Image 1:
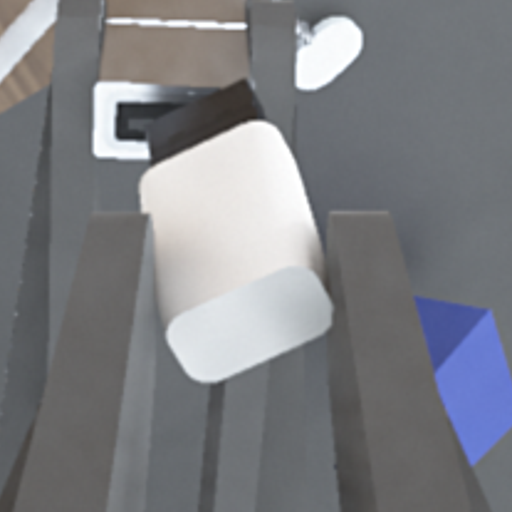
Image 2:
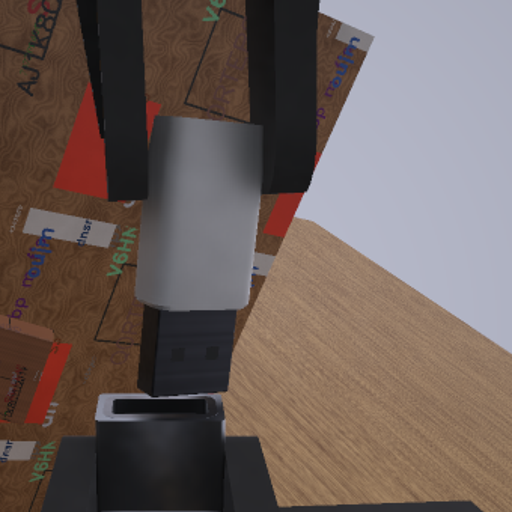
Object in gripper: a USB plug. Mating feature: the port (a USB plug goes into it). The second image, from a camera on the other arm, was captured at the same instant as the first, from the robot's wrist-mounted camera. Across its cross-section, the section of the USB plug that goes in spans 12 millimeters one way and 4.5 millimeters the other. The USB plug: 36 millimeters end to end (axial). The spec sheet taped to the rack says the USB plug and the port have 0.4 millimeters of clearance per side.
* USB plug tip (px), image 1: (203, 116)
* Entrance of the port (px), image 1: (173, 123)
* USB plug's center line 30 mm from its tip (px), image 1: (241, 284)
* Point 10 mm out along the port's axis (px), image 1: (173, 178)
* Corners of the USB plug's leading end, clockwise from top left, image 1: (143, 124), (246, 75), (263, 108), (162, 156)
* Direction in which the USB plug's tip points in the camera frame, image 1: [-0.12, -0.46, 0.88]
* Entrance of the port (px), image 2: (160, 406)
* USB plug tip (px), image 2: (182, 390)
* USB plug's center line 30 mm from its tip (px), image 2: (205, 165)
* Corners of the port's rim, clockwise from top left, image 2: (113, 399), (206, 399), (208, 414), (111, 414)
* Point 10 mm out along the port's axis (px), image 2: (160, 335)
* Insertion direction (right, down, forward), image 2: [0.00, 0.96, 0.29]
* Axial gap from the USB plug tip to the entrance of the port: 1.6 mm
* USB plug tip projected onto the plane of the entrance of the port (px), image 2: (182, 401)
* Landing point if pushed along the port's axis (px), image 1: (203, 108)

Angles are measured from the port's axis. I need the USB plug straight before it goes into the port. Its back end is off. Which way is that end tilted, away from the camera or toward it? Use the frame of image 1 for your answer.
Toward the camera.

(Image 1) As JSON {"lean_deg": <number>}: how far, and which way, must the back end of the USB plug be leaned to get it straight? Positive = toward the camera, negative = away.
{"lean_deg": -4}

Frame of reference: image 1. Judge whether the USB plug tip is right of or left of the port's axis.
Right

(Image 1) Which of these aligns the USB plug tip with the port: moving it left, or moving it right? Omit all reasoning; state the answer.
Left

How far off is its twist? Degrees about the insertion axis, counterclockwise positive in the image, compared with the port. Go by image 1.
+28

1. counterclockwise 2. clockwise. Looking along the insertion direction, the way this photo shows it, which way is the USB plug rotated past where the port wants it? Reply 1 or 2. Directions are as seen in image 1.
1

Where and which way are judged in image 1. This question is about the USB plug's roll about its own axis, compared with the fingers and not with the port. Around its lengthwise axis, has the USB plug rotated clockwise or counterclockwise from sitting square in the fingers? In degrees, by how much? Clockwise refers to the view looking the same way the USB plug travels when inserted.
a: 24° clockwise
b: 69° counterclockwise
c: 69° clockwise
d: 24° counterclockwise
d

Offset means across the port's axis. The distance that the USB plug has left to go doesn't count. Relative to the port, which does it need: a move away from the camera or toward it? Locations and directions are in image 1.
away

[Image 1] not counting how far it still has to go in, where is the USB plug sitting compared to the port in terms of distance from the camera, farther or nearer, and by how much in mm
nearer, 1.8 mm
